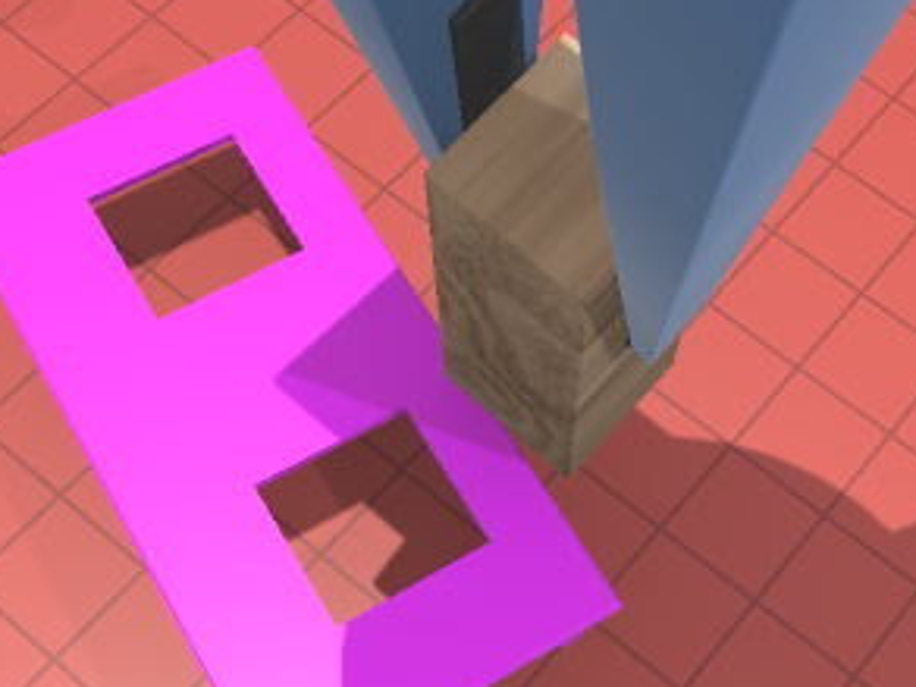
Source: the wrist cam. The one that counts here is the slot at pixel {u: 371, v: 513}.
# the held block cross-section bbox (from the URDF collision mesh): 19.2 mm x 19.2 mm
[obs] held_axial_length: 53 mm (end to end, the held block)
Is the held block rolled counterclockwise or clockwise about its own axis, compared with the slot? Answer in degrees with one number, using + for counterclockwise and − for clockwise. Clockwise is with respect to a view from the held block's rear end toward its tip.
17
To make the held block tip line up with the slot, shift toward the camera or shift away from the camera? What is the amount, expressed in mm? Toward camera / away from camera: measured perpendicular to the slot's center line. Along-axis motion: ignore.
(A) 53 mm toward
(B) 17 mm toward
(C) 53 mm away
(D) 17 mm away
B
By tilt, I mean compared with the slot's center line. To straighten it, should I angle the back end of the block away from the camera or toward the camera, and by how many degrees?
Away from the camera, 7 degrees
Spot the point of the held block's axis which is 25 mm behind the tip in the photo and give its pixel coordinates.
(566, 288)
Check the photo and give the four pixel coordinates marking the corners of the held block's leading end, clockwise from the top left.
(552, 265), (673, 363), (568, 479), (445, 376)
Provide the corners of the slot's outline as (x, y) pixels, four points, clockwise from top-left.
(253, 485), (405, 405), (491, 541), (336, 627)
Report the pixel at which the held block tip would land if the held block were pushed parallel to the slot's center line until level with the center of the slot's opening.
(559, 376)
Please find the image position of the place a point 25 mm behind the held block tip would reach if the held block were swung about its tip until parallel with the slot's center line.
(570, 262)
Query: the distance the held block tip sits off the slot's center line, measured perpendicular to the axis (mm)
28 mm
